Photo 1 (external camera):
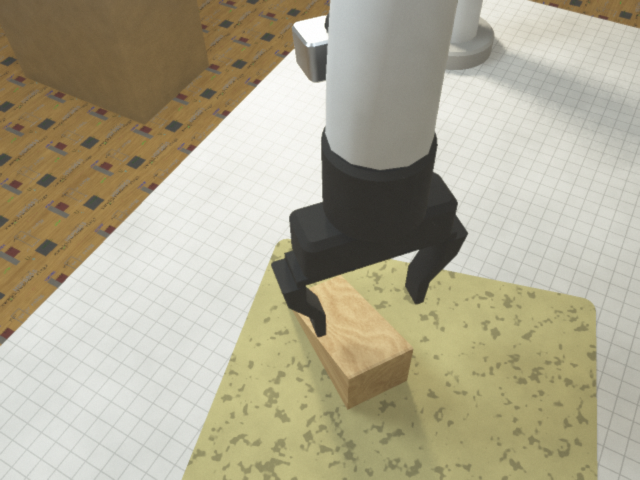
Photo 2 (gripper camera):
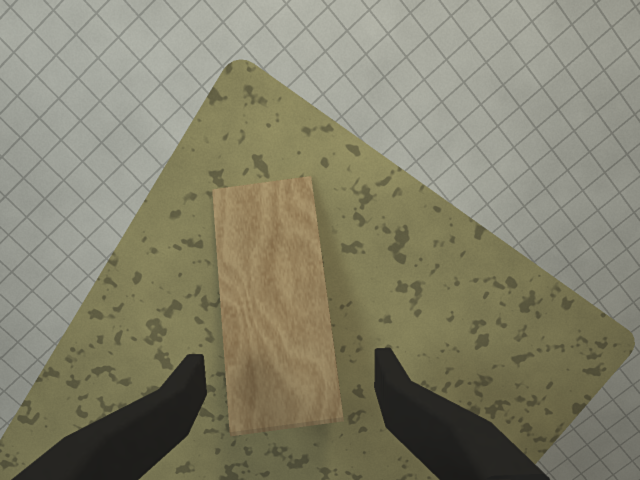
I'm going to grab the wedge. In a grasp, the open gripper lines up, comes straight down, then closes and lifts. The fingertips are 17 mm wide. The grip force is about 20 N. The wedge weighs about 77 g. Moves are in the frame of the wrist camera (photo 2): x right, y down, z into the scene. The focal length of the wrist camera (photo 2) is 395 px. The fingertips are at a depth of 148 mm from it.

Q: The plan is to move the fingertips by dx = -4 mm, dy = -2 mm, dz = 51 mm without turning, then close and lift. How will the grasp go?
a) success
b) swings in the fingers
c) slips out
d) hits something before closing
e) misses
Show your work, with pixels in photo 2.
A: Open fingertips: [226, 335] and [351, 331]
Their height above the table: 11 mm
Way in: clear.
The fingers overlap it by 31 mm from their tips.
Width at the pads: 50 mm
Once gripped, the pads press on it about 5° from head-on.
Weight: about 77 g
Center of mass: [280, 320], 10 mm horizontally from the middle of where it's gripped
The pads can hold that.
Answer: a

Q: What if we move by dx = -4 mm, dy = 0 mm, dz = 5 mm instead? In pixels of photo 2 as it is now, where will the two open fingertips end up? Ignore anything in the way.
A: [198, 371] and [361, 365]

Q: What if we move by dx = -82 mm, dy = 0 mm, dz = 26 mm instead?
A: [35, 355] and [180, 350]
